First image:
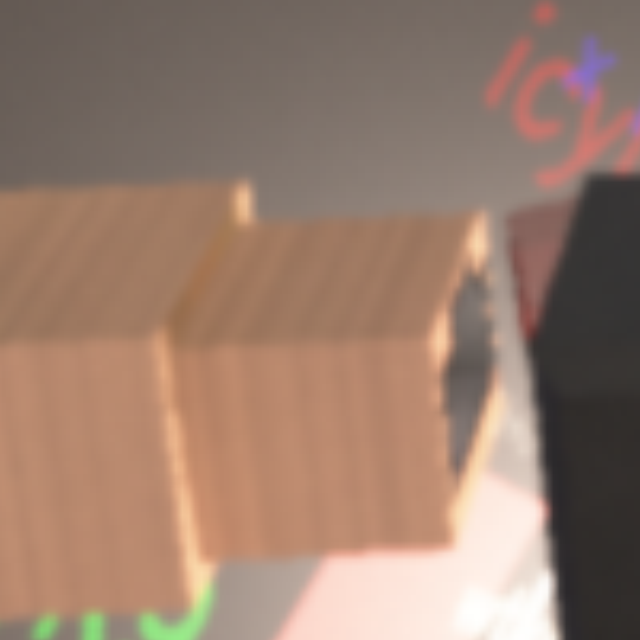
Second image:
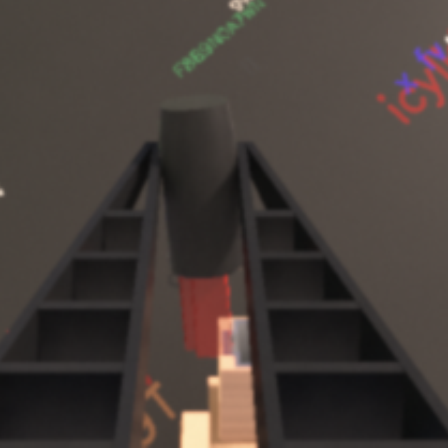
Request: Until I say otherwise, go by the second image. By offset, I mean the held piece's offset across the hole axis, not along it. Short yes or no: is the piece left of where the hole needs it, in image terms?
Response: Yes

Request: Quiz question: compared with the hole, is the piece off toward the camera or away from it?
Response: Toward it

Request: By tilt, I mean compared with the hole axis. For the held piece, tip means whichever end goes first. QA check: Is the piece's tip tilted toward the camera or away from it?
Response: The tip is tilted 12° toward the camera.

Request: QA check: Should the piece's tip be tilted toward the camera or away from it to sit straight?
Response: The tip should be tilted 12° away from the camera.

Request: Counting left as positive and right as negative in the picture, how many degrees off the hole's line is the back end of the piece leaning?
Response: 6°

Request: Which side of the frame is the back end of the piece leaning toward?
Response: Left

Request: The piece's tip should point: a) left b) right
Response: a
